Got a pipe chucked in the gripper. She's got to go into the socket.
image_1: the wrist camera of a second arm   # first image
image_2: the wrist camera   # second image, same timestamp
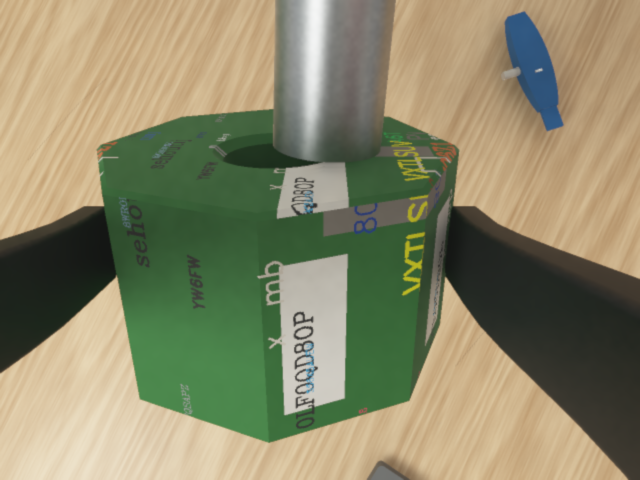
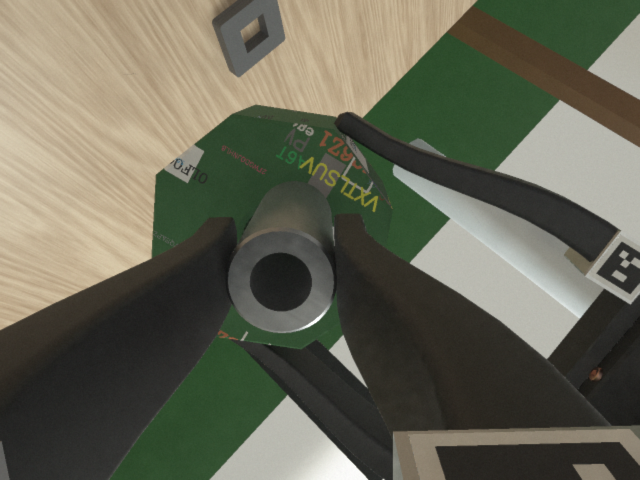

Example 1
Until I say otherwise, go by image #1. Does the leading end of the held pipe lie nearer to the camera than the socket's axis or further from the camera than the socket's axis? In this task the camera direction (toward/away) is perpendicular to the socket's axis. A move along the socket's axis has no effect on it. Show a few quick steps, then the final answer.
Image #1: tip at (326, 145), socket at (277, 148)
Image #2: tip at (294, 217), socket at (277, 244)
Let g be the gap along the axis, d the offset away from image #1's camera, and s the offset to the right in image #1
s ≈ 10.6 mm
In image #1 it looks 0.4 mm out along the axis: 0.96 g + 0.27 d - 0.01 s = 0.4
In image #2 it looks 2.1 mm across the axis (right is positive): -0.99 d + 0.13 s = 2.1
Solving: g = 0.7 mm, d = -0.7 mm
Answer: Nearer
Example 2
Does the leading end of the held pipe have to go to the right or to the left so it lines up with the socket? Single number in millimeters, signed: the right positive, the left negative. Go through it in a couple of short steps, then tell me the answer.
Tip at (326, 145), socket at (277, 148)
Gap along the axis ≈ 0.8 mm
Pushed straight in, it lands at (326, 149)
Its miss has a component of 49.1 px to the right
Scale that way ≈ 4.64 px/mm
Offset = 49.1 / 4.64 = 10.6 mm
Answer: -10.6
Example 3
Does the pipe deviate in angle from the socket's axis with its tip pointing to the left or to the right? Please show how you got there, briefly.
Tip at (326, 145)
20 mm back along its center line: (332, 47)
If it were straight, that would be at (327, 47)
The difference has a component of 5.4 px to the right
At about 5.02 px/mm, that's 5.4 / 5.02 = 1.1 mm
Its rear end leans asin(1.1 / 20) = 3° that way, so its tip points to the left
Answer: Left
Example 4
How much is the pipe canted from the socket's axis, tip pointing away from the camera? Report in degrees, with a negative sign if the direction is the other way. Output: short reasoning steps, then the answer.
If it were straight, the pipe would be seen about 74° from end-on
It's seen about 74° from end-on
Its rear end leans 74 - 74 = 0°
Answer: 0
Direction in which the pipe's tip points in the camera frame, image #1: [-0.05, 0.90, 0.44]
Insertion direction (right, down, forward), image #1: [0.00, 0.90, 0.43]
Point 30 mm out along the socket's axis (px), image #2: (264, 278)
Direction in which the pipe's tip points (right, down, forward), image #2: [0.00, -0.26, 0.97]
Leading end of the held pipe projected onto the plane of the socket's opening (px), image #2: (294, 217)
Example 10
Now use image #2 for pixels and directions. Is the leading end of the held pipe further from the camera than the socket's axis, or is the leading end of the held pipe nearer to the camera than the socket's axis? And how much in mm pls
10.3 mm nearer
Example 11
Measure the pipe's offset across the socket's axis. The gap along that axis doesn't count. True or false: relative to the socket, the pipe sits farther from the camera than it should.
False
